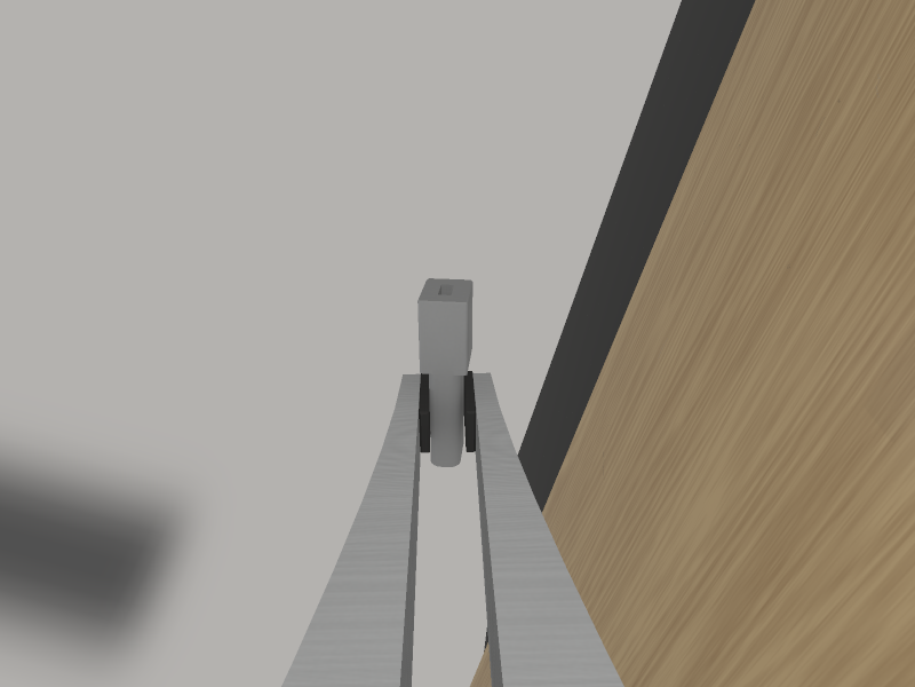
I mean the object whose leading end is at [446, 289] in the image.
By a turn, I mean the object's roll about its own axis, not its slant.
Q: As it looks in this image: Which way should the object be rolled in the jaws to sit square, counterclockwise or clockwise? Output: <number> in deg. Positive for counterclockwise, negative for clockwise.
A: 7
